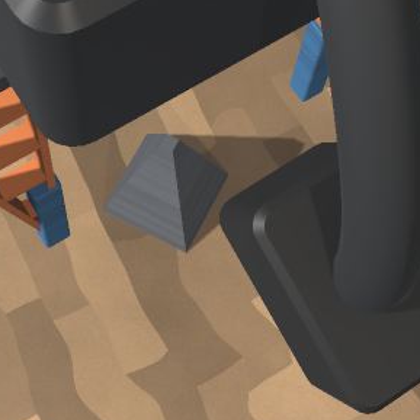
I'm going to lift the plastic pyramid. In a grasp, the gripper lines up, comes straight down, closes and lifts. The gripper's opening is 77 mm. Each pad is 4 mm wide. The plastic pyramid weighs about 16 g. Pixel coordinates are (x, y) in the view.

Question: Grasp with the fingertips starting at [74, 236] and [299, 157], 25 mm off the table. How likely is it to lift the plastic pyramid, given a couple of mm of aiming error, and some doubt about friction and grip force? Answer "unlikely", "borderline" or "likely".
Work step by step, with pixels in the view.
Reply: Way in: clear.
The fingers overlap it by 4 mm from their tips.
They meet a corner or a slope.
That's too steep for friction to hold.
Answer: unlikely
